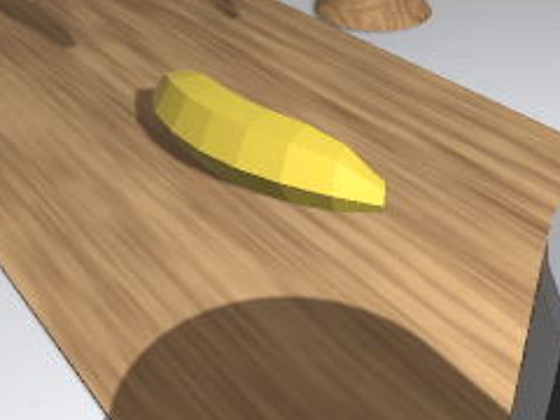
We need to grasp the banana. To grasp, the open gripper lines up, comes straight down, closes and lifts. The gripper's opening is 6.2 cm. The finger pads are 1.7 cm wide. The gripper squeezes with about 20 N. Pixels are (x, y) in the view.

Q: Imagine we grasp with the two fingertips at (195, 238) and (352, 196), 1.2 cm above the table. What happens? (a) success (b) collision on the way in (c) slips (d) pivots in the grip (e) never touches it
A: b
